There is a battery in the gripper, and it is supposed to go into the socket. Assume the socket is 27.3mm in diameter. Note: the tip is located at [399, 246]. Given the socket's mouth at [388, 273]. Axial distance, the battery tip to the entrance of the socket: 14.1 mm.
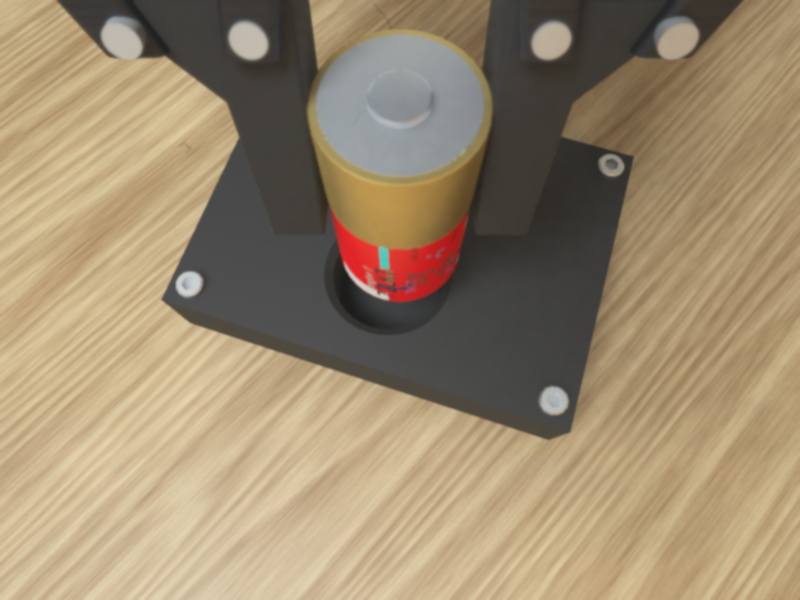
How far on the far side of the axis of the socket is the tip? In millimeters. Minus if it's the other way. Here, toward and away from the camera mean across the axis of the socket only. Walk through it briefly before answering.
Tip at [399, 246], socket at [388, 273]
Gap along the axis ≈ 14.1 mm
Pushed straight in, it lands at [399, 269]
Its miss has a component of 3.4 px farther from the camera
Scale that way ≈ 3.84 px/mm
Offset = 3.4 / 3.84 = 0.9 mm
So: +0.9
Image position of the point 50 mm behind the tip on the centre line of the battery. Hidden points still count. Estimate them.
[399, 102]
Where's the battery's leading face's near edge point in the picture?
[401, 301]
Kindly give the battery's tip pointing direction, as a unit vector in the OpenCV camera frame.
[0.00, 0.31, 0.95]
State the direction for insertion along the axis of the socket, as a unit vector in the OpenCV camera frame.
[0.00, 0.31, 0.95]
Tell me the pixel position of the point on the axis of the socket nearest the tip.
[387, 250]
